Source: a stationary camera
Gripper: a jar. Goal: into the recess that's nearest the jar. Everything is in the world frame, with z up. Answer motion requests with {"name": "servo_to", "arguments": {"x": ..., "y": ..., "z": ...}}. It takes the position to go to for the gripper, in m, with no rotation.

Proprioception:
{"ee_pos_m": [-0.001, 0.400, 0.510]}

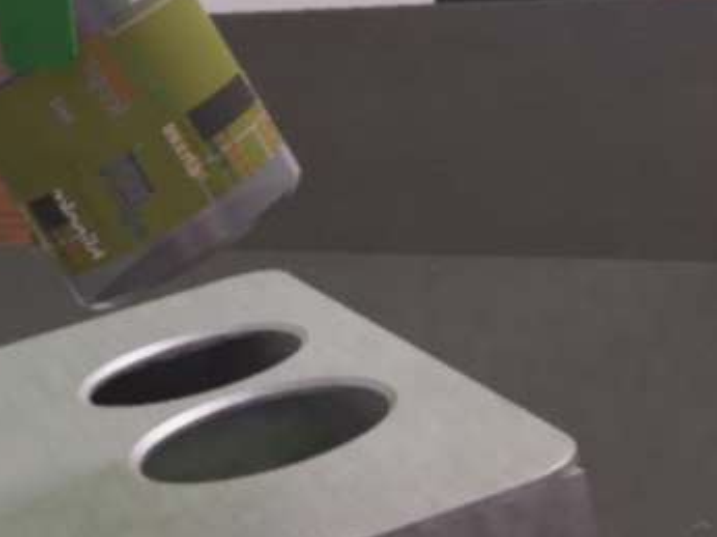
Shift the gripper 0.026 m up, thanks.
{"name": "servo_to", "arguments": {"x": -0.001, "y": 0.400, "z": 0.536}}
